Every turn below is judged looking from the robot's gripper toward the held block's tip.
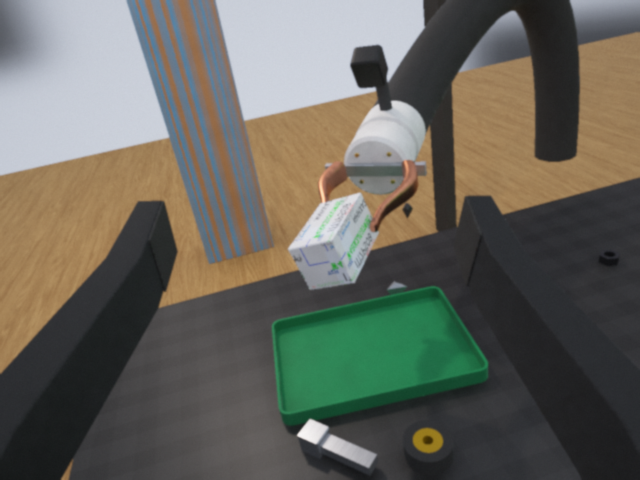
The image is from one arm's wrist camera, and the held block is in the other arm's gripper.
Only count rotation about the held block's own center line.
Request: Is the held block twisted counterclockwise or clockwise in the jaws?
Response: clockwise
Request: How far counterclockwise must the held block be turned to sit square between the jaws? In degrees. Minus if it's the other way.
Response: 16
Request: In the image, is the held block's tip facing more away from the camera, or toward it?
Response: toward
